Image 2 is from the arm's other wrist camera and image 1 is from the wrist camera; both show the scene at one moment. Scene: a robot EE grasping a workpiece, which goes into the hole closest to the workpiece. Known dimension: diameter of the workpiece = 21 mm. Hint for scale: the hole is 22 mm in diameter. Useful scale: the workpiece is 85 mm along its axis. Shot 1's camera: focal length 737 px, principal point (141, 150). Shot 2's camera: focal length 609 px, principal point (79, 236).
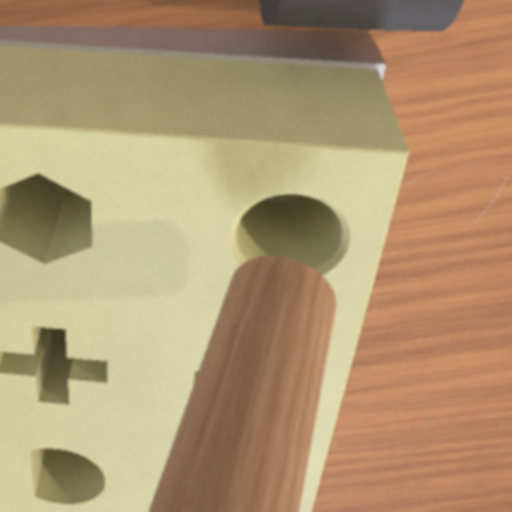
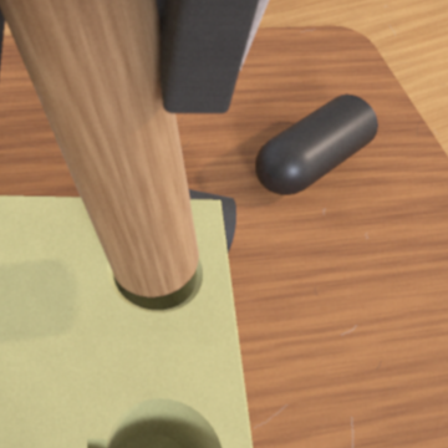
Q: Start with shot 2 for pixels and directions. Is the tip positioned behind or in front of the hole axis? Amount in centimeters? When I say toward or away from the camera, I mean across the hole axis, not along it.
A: 0.42 cm in front
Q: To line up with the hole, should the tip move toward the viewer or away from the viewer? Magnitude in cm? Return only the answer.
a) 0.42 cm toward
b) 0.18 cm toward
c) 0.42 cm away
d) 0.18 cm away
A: c
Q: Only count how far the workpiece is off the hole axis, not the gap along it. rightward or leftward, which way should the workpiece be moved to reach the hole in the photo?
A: rightward
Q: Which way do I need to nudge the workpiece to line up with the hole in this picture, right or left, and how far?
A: Right, 0.9 mm
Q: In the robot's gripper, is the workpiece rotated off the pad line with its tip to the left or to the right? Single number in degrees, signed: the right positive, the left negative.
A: 14.2
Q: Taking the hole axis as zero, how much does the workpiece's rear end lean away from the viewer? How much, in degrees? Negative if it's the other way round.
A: -4.5
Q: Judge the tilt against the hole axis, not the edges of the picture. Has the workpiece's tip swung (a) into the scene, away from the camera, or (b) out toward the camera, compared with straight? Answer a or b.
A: a
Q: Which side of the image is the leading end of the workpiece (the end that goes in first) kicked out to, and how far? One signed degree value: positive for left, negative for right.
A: -13.5°
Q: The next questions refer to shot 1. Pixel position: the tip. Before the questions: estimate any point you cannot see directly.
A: (282, 296)
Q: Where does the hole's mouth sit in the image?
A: (289, 239)
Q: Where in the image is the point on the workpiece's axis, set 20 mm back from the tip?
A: (260, 376)
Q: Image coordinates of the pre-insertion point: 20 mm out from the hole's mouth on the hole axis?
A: (296, 310)
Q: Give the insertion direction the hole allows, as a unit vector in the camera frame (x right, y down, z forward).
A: [0.09, -0.55, 0.83]
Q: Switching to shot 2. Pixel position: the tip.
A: (154, 256)
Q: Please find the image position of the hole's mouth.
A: (155, 270)
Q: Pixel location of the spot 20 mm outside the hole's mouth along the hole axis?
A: (164, 225)
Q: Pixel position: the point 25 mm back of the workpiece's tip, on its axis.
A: (136, 196)
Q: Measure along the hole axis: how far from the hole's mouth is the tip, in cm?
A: 1.28 cm
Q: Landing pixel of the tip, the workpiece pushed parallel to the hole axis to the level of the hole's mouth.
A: (148, 283)
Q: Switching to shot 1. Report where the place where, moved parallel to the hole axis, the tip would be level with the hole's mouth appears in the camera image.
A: (278, 253)
